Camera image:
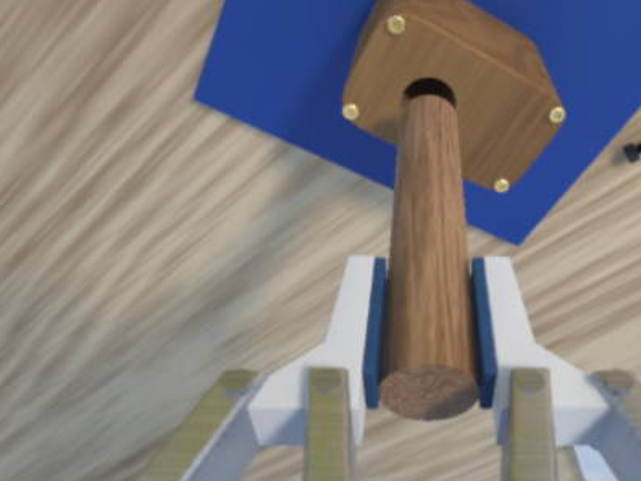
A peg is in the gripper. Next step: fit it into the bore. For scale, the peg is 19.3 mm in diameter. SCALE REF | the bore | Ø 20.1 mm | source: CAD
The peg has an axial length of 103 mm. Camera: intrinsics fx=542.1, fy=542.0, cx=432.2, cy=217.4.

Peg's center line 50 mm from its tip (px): x=428, y=216
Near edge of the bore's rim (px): x=428, y=77
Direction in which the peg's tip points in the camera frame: [-0.01, -0.64, 0.77]
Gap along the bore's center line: 17.8 mm
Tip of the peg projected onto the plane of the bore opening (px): x=428, y=97
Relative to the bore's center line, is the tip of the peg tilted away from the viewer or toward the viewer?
Toward
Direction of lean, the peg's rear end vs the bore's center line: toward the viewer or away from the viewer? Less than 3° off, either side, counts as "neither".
neither
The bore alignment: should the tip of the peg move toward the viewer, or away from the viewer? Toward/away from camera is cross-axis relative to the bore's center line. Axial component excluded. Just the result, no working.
Away
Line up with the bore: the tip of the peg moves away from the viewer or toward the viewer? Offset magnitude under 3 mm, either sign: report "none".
none
